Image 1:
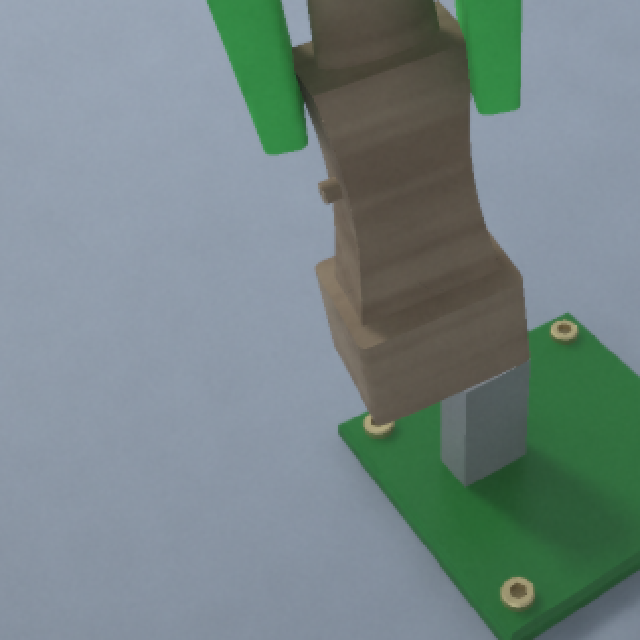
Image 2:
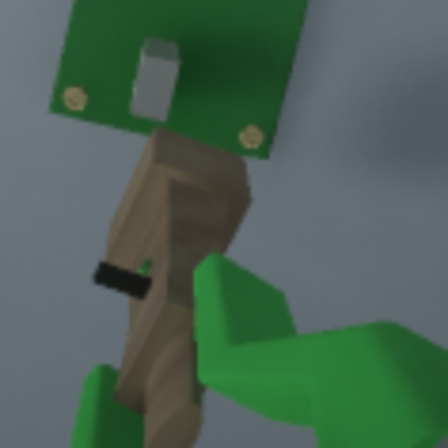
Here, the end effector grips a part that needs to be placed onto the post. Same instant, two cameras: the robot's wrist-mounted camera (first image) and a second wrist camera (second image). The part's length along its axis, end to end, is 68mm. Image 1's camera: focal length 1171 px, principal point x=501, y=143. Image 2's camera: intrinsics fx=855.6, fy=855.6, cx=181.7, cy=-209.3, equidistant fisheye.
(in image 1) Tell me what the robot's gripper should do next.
Tilt the part's back end 6° right and 4° away from the camera, pivoting on its leading end. Roll it 9° counterclockwise, as seen from its back end. Shift the part 8.3 mm right and 14.9 mm away from the camera. Then push it straight on.
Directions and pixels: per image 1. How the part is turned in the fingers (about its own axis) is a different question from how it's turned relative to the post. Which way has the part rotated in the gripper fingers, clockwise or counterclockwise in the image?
Counterclockwise
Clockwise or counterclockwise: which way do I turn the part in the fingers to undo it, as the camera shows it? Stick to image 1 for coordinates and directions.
clockwise
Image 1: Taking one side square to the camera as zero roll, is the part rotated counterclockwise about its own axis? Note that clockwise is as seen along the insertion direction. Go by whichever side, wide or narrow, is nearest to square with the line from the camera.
yes
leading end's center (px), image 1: x=431, y=351
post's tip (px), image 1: x=485, y=362
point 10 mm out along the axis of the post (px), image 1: x=486, y=317
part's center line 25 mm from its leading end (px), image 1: x=408, y=222
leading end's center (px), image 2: x=176, y=194
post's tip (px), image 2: x=155, y=88
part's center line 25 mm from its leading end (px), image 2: x=175, y=263
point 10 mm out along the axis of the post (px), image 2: x=155, y=100
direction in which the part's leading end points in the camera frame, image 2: [0.00, 0.00, 1.00]
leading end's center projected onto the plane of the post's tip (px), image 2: x=174, y=165
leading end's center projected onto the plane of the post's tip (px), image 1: x=432, y=433
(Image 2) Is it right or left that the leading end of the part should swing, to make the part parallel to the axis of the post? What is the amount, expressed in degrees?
2° left
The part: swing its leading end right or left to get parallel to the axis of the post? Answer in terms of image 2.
left
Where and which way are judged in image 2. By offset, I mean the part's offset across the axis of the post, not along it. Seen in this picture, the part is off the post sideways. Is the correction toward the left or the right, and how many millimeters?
Toward the left, 3.3 mm
